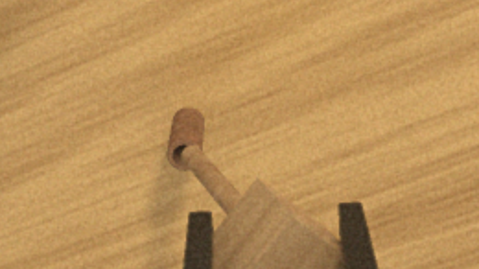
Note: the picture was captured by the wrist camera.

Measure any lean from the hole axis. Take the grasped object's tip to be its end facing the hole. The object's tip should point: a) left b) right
b

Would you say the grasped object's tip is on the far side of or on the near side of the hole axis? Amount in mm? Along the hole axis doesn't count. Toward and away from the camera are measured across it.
near side, 4 mm

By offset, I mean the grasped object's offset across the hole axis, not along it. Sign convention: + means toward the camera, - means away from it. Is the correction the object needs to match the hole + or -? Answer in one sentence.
The correction is -.

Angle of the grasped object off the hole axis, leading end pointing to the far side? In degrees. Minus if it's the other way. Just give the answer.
+5.8

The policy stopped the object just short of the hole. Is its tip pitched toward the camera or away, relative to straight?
Its tip is pitched away from the camera.

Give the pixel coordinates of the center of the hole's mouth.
(184, 155)

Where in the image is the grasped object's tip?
(191, 155)

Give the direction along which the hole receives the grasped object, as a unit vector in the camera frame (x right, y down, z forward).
[0.06, -0.35, 0.93]

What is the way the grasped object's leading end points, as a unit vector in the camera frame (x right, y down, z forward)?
[-0.27, -0.28, 0.92]

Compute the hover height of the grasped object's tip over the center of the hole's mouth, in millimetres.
8 mm

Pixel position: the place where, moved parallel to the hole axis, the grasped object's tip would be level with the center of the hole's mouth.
(193, 139)

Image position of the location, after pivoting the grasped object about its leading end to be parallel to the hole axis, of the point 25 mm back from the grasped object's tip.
(185, 208)
